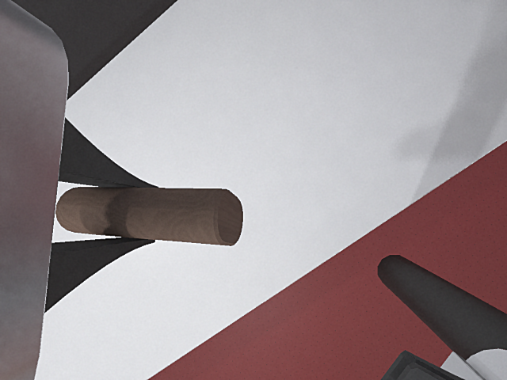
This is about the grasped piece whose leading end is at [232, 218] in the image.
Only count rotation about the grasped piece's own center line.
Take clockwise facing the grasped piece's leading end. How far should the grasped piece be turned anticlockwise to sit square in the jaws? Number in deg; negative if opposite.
+10
